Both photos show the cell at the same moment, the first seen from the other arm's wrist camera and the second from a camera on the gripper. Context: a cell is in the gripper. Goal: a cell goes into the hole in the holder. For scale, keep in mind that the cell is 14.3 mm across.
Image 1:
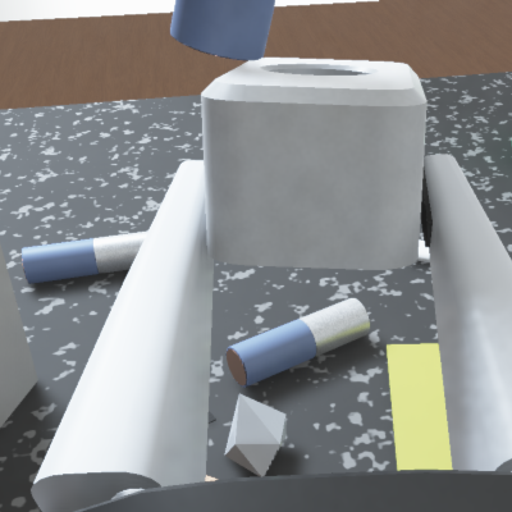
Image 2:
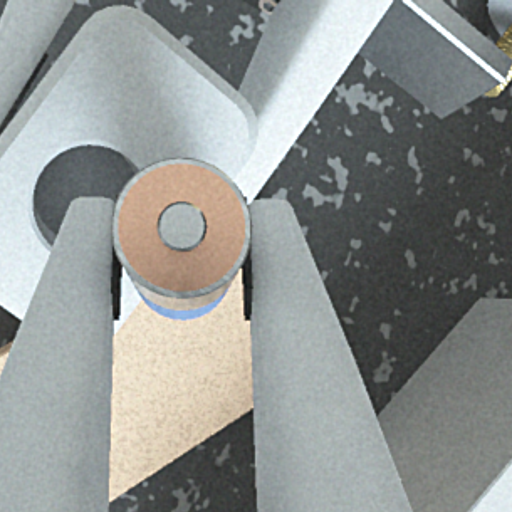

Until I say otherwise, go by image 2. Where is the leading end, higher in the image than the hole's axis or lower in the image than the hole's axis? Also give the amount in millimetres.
Lower, 9.6 mm
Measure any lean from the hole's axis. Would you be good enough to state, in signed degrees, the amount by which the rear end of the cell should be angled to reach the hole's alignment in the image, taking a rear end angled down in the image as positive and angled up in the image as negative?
+14°
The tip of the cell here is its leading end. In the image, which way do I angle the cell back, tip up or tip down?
Tip up
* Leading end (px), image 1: [217, 46]
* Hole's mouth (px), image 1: [319, 69]
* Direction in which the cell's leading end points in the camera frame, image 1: [-0.28, 0.85, 0.45]
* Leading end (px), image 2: [182, 271]
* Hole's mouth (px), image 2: [92, 205]
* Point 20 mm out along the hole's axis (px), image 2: [100, 220]
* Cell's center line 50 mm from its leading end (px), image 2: [182, 227]
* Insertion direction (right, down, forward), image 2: [-0.21, -0.27, 0.94]
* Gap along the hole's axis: 2.9 mm
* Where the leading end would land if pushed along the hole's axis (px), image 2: [179, 268]
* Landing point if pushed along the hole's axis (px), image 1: [217, 65]
